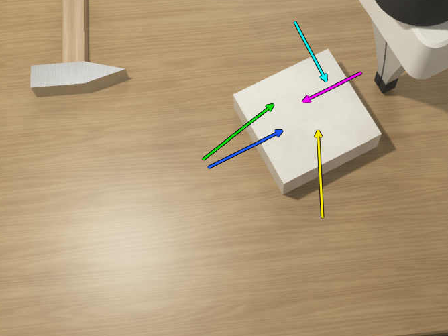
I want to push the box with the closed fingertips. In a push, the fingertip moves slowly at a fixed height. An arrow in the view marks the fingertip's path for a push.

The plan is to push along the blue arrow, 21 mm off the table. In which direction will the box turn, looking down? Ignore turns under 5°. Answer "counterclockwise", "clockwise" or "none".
none
